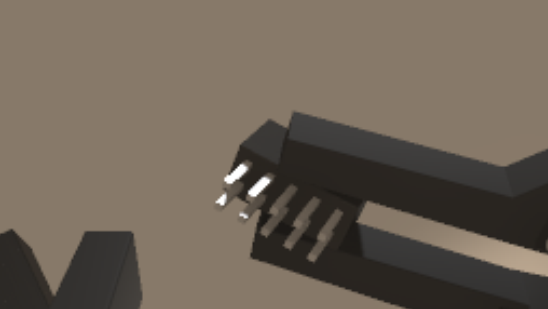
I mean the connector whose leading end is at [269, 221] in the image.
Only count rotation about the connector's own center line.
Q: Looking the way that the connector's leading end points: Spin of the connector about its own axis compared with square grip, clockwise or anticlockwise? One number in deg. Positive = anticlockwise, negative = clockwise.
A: 5

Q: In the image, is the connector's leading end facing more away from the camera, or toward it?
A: toward
